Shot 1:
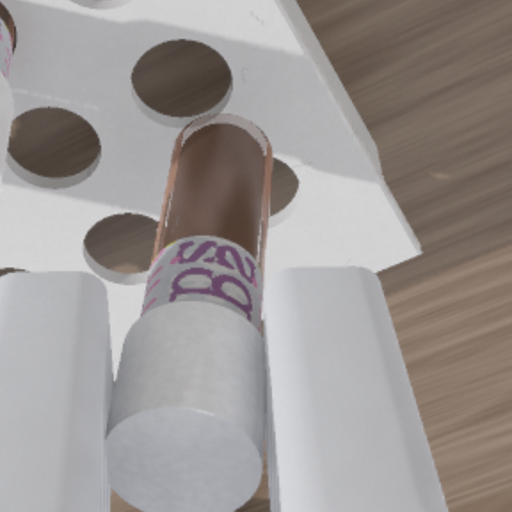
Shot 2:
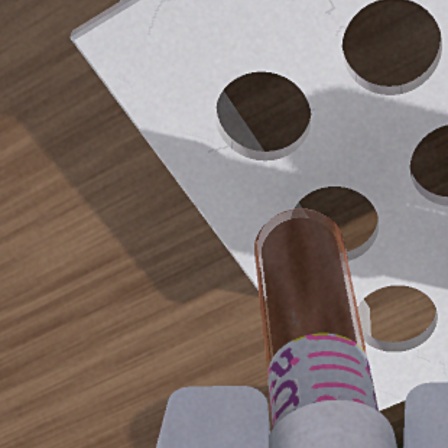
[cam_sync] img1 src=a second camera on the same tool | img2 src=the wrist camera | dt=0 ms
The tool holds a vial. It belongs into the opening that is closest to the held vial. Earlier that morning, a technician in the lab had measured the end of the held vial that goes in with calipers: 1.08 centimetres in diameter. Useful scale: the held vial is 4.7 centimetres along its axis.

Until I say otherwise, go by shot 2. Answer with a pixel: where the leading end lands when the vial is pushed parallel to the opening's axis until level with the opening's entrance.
(299, 204)
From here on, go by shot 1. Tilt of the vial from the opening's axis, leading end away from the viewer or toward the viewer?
away
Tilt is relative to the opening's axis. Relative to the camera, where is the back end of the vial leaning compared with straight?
Toward the camera
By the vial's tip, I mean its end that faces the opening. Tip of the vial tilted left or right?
Right
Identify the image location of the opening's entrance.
(181, 85)
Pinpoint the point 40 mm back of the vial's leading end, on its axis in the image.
(189, 403)
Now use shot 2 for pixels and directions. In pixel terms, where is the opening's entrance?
(334, 225)
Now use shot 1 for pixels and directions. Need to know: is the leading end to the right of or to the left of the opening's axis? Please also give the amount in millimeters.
right, 4 mm
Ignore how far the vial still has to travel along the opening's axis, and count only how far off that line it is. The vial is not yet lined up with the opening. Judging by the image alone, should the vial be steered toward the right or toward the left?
Toward the left
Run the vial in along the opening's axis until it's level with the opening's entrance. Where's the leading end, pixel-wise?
(220, 108)
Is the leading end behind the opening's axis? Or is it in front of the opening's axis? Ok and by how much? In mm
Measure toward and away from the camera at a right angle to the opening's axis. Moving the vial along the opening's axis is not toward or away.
behind, 3 mm
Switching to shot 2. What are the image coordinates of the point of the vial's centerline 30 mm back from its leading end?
(325, 417)
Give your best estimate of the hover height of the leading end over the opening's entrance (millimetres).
9 mm
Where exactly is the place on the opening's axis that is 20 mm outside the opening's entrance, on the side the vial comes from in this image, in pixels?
(336, 321)
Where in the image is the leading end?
(298, 242)
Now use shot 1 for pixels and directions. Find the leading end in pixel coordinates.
(223, 152)
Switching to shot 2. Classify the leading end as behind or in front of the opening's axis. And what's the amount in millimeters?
in front, 3 mm
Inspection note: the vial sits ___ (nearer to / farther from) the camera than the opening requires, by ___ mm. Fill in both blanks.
Nearer to, 3 mm
